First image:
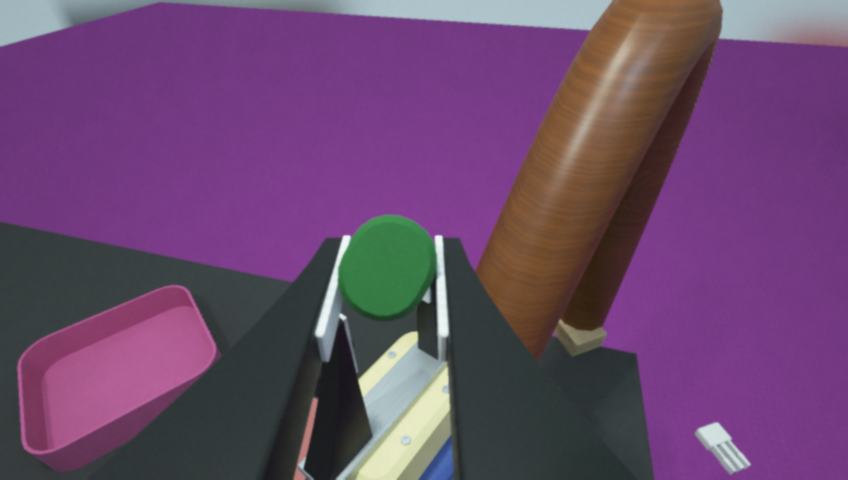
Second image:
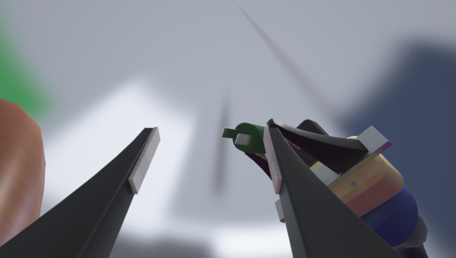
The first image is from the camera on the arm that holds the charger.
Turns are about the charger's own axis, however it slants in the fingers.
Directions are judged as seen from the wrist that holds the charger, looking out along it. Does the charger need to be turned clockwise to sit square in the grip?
No

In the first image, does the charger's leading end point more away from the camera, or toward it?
Away

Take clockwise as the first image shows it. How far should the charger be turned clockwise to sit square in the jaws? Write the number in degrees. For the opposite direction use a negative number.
-29.1

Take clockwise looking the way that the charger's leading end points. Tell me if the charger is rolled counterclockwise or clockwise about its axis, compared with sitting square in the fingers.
Clockwise
